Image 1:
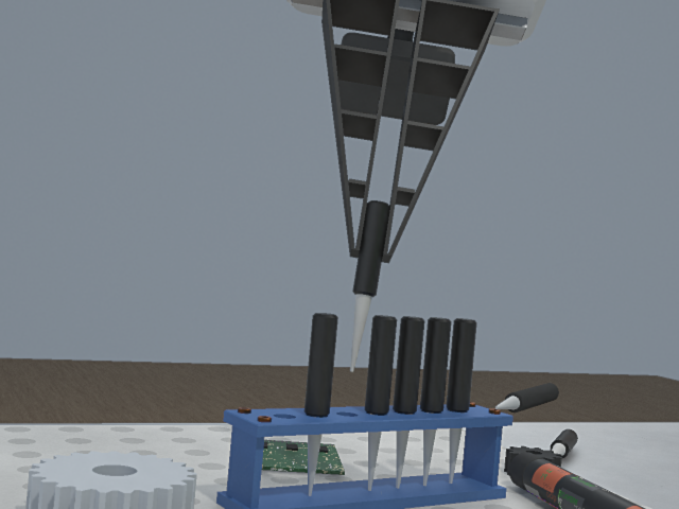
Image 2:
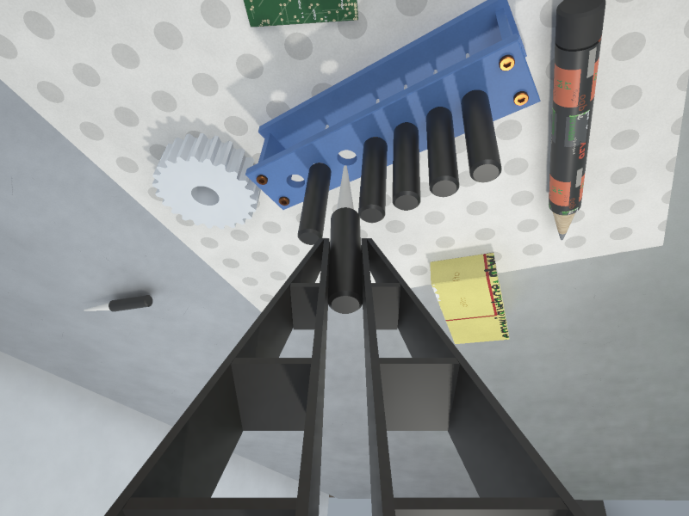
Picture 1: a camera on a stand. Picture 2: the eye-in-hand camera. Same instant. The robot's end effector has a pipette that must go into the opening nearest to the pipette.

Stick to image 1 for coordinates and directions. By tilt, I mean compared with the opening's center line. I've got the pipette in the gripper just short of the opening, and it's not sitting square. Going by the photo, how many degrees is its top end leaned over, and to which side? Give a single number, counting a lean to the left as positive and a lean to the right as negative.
-4°

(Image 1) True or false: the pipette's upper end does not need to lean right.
true
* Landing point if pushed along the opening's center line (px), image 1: [348, 410]
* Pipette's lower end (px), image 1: [351, 371]
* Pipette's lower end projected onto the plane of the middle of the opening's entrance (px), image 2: [348, 140]
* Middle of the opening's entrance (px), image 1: [347, 414]
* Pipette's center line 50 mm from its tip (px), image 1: [371, 247]

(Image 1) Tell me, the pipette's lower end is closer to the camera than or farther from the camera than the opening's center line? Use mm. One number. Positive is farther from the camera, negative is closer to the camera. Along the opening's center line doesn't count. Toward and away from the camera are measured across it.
9.0
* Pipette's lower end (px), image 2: [345, 166]
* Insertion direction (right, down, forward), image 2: [0.08, -0.80, 0.59]
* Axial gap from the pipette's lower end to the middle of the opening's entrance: 15.3 mm
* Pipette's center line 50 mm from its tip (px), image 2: [345, 257]
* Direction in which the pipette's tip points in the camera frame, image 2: [0.00, -0.69, 0.72]

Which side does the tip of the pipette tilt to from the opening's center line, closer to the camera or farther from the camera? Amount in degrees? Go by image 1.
Closer, 10°
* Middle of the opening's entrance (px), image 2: [347, 157]
